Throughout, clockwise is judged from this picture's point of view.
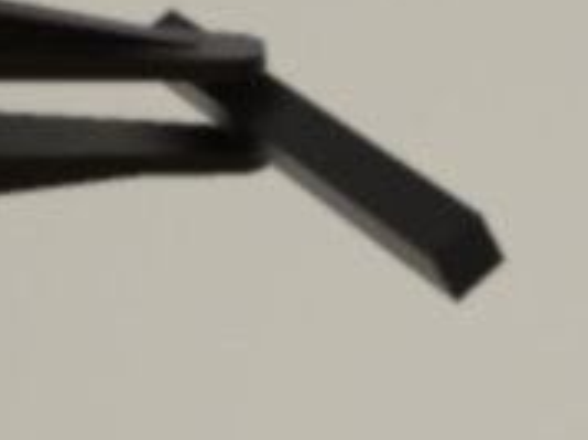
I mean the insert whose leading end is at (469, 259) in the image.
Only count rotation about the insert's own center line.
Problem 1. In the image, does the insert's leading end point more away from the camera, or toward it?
Toward
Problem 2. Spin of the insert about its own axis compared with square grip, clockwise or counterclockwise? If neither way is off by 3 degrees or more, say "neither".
Counterclockwise
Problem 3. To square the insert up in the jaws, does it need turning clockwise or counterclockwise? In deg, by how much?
Clockwise, 29 degrees
